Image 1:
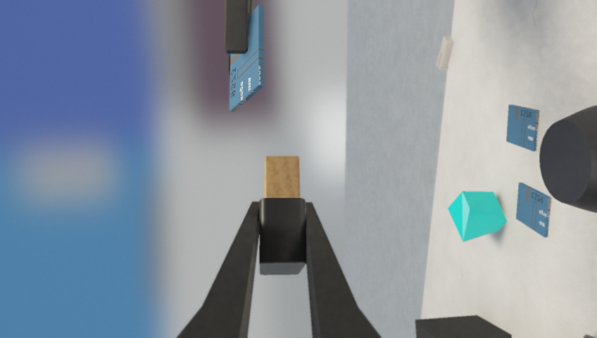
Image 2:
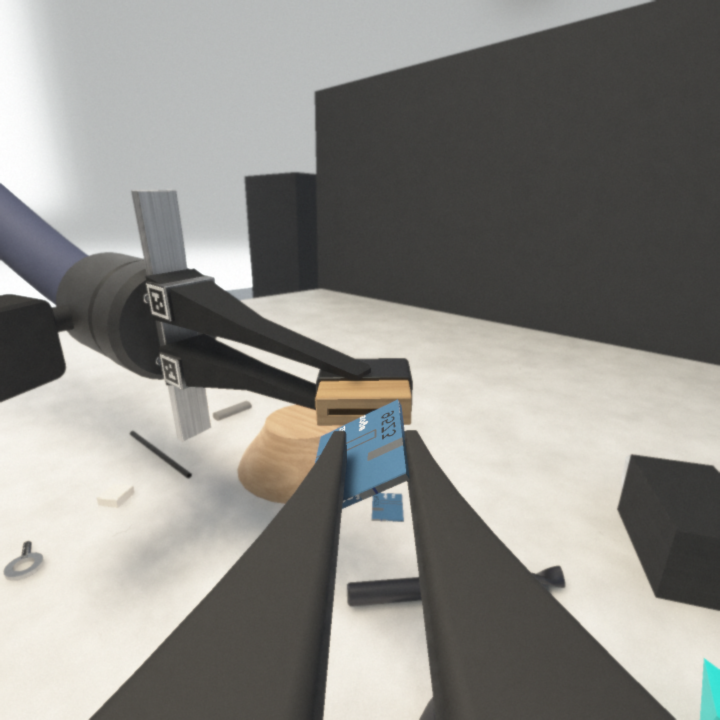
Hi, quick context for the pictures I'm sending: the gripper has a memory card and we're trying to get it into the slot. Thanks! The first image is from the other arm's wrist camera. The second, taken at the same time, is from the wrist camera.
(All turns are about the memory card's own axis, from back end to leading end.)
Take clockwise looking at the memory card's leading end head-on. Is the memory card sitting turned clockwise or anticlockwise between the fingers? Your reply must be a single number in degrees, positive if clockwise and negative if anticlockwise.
28
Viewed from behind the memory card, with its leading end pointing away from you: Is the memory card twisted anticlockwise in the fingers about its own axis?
yes
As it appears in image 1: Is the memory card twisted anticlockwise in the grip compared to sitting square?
no
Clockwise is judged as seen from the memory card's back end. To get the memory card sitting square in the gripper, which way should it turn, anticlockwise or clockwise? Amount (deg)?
28° clockwise
